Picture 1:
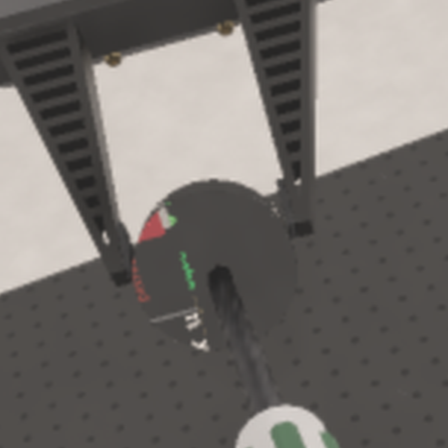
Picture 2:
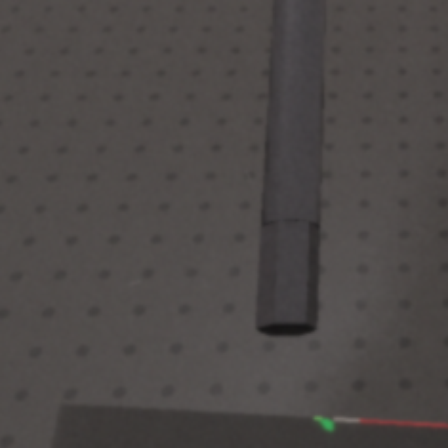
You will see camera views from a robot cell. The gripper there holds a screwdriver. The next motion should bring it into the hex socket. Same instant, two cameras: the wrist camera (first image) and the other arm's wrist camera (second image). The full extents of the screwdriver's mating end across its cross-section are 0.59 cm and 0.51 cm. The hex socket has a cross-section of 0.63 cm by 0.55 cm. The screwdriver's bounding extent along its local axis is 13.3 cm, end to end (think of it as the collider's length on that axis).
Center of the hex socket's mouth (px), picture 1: [220, 277]
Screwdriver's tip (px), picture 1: [218, 277]
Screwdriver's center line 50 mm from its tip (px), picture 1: [248, 358]
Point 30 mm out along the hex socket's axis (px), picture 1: [220, 312]
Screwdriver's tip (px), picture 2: [286, 332]
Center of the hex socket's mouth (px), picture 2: [279, 415]
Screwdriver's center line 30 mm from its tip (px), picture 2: [298, 47]
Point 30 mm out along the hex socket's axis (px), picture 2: [316, 107]
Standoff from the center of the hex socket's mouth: 7.2 mm
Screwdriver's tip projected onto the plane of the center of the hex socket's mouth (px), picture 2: [276, 415]
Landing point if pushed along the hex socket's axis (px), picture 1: [218, 270]
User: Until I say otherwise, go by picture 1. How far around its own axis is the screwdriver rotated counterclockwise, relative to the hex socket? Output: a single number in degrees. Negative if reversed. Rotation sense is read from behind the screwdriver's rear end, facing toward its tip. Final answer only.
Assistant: -13.3
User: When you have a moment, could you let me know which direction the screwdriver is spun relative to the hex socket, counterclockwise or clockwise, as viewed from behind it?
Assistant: Clockwise
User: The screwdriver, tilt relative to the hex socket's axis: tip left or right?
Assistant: Left
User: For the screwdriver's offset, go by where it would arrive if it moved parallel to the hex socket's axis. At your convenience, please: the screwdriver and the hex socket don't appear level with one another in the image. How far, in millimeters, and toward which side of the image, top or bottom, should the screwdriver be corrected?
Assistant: Toward the bottom, 1.6 mm
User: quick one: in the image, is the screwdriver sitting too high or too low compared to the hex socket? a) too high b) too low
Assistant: a
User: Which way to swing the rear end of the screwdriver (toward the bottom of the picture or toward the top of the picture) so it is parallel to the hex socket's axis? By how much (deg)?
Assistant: Up, 3.8°
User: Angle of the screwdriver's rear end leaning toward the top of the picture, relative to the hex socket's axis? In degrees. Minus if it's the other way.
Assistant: -3.8
